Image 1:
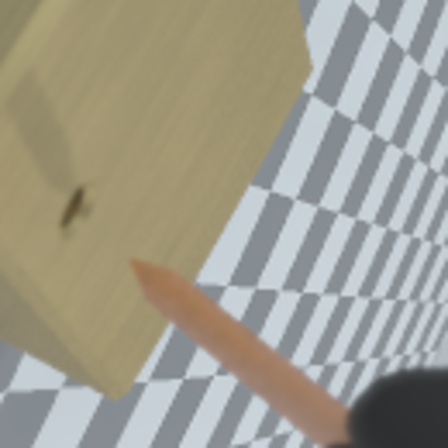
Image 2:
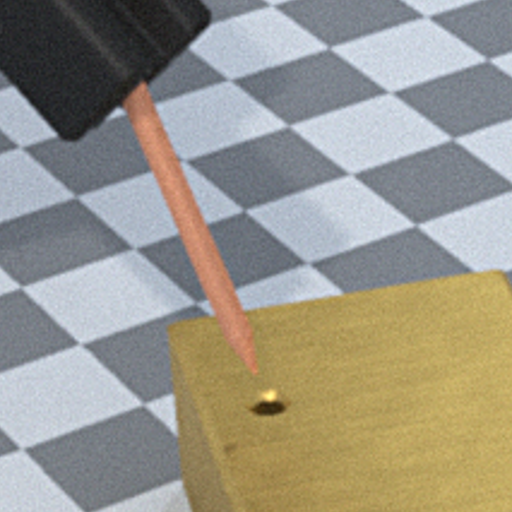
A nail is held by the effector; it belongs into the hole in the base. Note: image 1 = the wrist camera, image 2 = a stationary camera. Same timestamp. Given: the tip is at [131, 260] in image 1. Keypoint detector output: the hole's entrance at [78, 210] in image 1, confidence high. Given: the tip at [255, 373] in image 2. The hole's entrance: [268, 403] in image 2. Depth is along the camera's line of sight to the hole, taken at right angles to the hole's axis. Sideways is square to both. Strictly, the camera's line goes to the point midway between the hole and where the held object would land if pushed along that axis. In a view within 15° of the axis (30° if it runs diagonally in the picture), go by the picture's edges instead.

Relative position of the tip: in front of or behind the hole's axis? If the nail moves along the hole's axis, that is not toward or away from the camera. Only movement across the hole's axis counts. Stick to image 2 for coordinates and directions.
In front
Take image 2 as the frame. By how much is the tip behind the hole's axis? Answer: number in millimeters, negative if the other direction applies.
-2.5
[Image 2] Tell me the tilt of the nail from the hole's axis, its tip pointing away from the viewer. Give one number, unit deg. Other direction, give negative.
-24
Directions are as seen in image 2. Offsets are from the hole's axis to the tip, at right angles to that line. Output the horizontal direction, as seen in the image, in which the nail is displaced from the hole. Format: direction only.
left
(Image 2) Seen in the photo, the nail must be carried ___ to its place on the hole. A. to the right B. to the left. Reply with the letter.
A
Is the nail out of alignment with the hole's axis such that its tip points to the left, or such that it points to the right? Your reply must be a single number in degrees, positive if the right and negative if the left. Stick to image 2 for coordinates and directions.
19
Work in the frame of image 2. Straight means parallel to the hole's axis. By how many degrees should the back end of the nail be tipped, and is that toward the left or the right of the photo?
19°, toward the right.
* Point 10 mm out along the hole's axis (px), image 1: [160, 249]
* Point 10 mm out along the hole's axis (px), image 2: [263, 347]
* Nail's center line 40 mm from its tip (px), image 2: [147, 125]
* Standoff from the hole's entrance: 7.1 mm
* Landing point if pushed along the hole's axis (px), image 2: [259, 413]
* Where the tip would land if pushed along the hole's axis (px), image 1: [74, 232]
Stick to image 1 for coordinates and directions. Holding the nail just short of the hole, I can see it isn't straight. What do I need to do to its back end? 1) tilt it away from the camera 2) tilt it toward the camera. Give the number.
1
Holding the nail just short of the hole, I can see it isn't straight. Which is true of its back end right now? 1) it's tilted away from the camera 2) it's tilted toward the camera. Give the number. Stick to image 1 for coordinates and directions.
2
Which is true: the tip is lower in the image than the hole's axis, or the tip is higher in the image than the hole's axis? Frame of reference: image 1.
Lower
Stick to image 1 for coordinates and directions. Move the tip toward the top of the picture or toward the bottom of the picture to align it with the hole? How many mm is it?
Up, 2.3 mm
